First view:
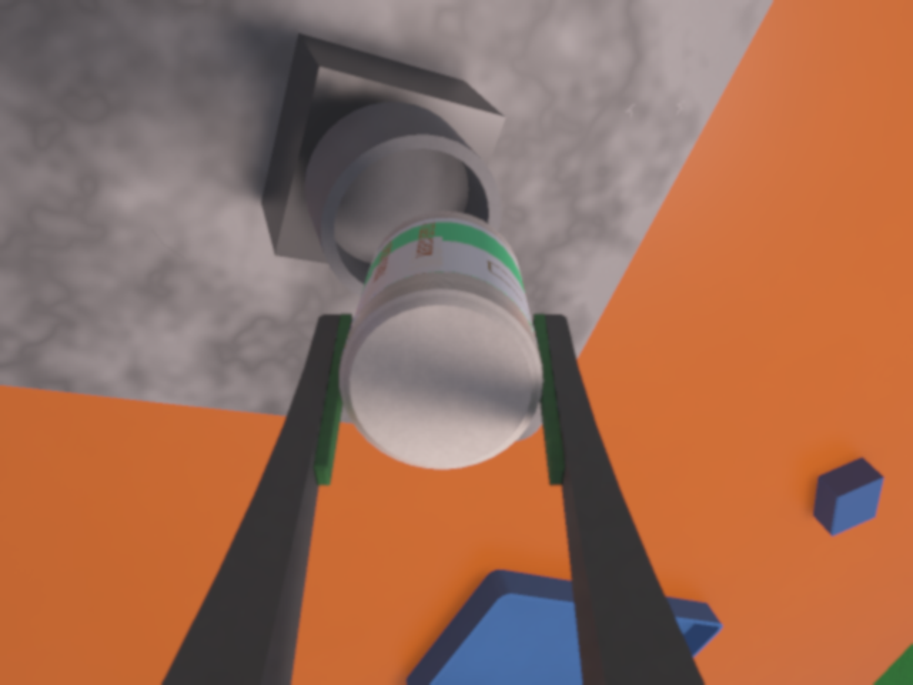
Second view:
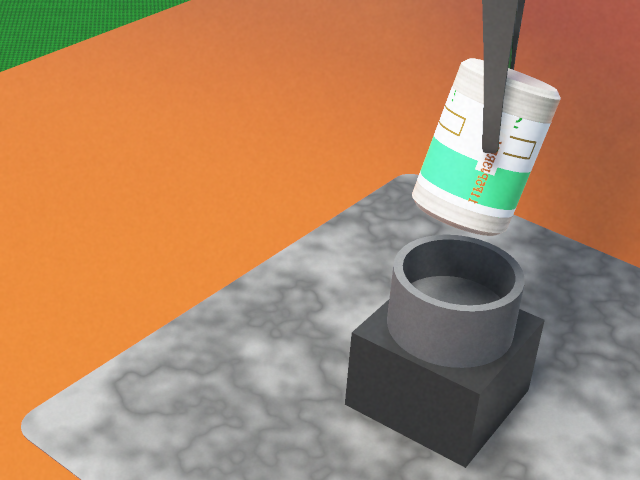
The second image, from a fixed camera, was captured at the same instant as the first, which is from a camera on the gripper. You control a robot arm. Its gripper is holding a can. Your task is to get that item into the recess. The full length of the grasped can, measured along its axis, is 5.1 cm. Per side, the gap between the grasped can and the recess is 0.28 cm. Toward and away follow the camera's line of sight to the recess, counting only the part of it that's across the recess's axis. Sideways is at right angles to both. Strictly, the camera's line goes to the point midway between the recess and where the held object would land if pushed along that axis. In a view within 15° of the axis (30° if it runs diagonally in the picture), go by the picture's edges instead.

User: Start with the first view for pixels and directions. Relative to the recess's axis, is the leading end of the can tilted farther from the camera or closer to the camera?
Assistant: farther
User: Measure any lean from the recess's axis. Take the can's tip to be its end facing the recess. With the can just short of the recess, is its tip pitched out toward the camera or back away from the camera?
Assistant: Back away from the camera
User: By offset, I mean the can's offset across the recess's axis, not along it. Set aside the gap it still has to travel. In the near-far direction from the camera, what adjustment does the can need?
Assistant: Move it nearer the camera.
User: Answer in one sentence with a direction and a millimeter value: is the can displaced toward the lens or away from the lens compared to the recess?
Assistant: It is displaced 3.5 mm away from the lens.
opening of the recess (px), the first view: (414, 226)
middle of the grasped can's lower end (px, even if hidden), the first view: (444, 282)
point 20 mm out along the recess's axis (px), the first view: (437, 264)
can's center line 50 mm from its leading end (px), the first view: (440, 386)
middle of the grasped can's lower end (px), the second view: (457, 216)
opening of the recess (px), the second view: (458, 270)
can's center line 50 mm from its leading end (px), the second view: (512, 77)
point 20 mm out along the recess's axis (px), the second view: (466, 223)
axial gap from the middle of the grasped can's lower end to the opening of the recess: 22.5 mm
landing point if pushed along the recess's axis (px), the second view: (448, 270)
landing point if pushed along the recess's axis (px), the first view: (418, 238)
